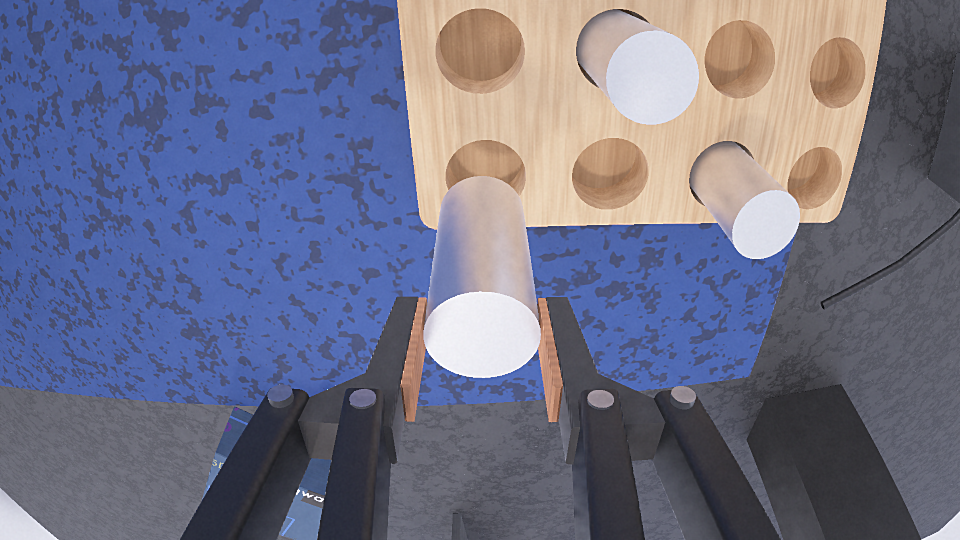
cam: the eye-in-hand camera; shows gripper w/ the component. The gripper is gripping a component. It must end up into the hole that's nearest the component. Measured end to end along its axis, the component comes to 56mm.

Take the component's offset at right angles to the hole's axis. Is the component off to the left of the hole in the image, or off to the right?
It's off to the left.
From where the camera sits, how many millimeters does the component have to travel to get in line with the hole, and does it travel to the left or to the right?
1 mm, to the right
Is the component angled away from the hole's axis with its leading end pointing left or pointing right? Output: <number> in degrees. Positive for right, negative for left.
0
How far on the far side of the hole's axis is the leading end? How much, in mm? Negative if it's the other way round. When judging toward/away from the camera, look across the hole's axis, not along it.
0
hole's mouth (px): (485, 177)
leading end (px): (481, 213)
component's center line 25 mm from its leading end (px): (481, 259)
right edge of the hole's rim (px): (526, 177)
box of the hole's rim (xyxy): [445, 140, 525, 212]
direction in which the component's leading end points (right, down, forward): [0.00, -0.58, 0.82]
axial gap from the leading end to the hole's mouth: 27 mm
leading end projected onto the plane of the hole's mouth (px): (481, 177)
